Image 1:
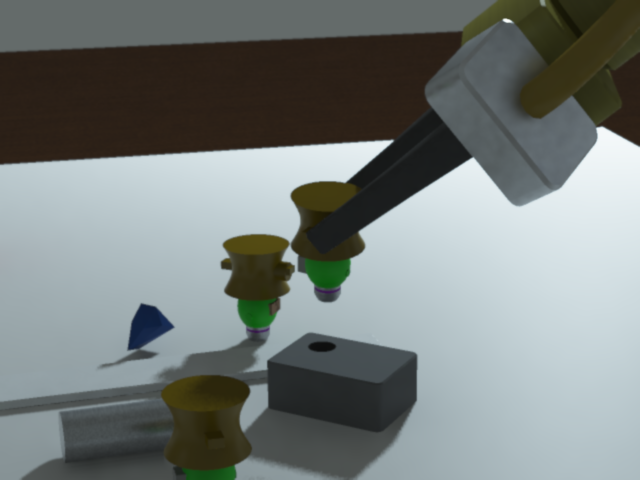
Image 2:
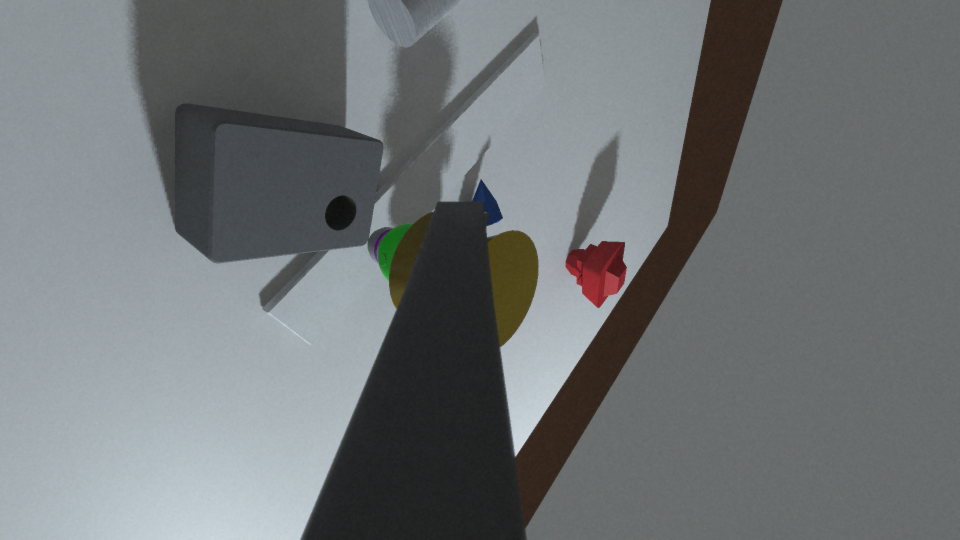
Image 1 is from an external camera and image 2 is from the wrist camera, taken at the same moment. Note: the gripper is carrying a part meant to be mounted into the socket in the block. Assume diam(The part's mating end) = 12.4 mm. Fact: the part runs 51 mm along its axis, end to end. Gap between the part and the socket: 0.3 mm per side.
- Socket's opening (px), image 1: (322, 346)
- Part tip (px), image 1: (327, 297)
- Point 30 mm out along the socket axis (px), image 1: (321, 285)
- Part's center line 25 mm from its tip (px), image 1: (327, 248)
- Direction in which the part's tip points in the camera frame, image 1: [-0.01, 0.90, 0.43]
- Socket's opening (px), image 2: (341, 212)
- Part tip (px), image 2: (379, 243)
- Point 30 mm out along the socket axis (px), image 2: (398, 242)
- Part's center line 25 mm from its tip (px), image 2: (431, 265)
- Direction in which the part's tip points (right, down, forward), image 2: [-0.75, -0.29, 0.60]
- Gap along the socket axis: 24 mm
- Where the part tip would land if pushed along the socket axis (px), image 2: (336, 219)
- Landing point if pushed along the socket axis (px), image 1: (327, 345)
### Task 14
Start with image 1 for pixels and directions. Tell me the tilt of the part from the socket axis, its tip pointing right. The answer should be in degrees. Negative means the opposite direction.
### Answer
-1
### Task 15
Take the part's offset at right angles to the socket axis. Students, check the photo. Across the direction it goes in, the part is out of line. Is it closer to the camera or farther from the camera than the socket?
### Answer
Farther
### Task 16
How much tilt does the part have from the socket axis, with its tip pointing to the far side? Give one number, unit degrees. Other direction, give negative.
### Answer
+8
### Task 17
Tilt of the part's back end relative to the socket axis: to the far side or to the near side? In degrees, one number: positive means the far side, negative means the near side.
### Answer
-8
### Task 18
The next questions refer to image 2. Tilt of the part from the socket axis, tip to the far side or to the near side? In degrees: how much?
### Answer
Far side, 7°
